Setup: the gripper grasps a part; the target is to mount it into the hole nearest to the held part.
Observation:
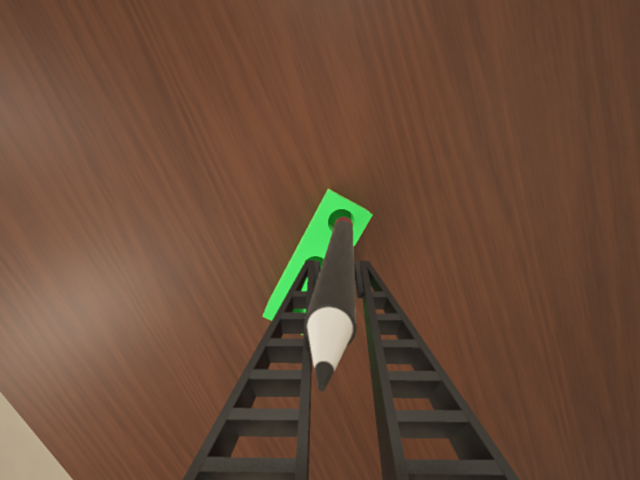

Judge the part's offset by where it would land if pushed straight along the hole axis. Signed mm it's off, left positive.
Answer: -1.1 mm
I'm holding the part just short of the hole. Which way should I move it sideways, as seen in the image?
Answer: Left.
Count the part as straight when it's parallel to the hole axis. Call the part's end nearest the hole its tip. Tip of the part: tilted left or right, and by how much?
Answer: Right by 6°
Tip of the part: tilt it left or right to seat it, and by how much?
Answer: Left by 6°
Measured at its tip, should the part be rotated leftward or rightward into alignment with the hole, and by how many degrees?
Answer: Leftward, 6°
